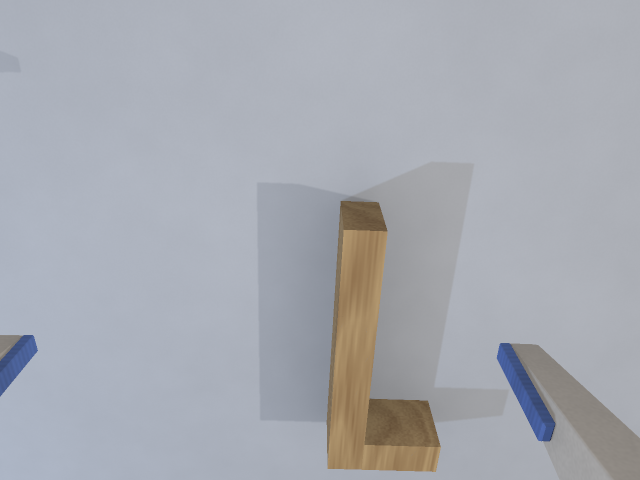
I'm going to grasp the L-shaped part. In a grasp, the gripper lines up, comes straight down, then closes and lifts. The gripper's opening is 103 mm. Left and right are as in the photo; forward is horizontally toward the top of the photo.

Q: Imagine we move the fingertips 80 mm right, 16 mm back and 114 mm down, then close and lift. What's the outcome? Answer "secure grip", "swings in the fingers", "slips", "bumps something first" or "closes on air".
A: bumps something first

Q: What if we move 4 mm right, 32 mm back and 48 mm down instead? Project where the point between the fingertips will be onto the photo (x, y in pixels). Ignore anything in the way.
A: (297, 334)

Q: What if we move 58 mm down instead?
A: (284, 237)
